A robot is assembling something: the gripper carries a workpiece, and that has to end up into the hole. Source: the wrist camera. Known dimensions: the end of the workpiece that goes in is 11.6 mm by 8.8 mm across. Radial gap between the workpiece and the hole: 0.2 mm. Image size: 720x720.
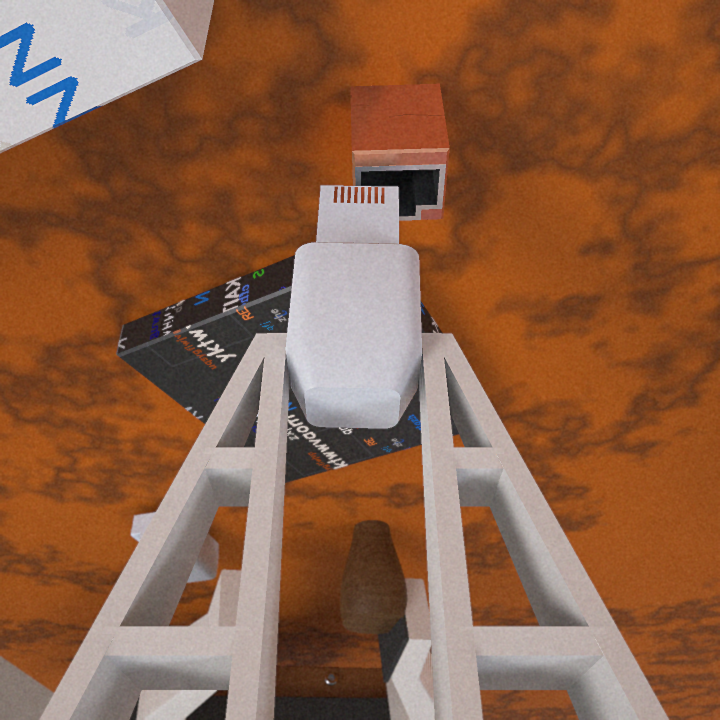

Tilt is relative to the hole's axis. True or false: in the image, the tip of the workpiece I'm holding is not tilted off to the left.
True
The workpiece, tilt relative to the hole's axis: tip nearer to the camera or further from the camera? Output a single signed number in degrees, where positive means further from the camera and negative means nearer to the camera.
-2
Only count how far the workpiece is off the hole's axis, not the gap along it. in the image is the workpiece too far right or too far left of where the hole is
too far left
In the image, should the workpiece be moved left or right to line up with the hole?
Right
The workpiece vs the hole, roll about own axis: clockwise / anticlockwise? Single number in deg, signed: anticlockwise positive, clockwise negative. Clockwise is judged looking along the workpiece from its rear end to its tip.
-1
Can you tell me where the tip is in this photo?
[359, 201]
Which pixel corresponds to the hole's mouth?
[399, 188]
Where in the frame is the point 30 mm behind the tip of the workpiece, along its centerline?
[354, 360]
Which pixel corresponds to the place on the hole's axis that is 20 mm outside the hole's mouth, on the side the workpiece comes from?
[407, 282]
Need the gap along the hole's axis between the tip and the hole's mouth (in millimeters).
2.6 mm
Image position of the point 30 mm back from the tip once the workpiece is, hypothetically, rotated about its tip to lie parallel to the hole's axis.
[364, 356]
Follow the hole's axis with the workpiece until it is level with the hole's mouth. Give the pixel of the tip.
[359, 190]
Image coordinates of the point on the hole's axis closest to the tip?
[400, 199]
